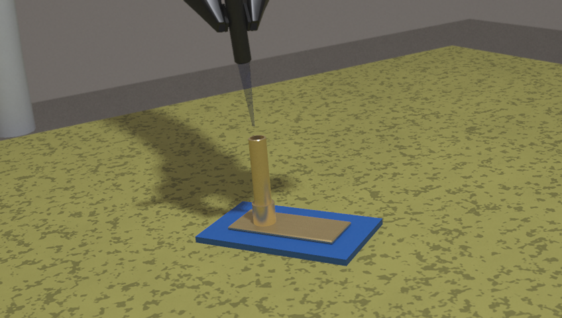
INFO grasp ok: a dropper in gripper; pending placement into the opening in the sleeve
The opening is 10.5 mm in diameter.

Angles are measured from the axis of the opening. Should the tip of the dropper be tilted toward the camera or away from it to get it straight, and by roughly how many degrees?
Toward the camera, 6.1°

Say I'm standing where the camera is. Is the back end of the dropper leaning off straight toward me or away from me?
Toward

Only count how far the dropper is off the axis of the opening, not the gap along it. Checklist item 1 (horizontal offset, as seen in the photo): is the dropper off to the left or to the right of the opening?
Left

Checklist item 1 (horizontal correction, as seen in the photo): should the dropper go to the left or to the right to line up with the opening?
Right

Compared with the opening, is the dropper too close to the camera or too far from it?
Too far

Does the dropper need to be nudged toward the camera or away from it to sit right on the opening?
Toward it

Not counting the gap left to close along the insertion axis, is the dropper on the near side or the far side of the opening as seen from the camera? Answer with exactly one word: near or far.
far

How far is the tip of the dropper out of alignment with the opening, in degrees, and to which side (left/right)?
3.4 degrees, right
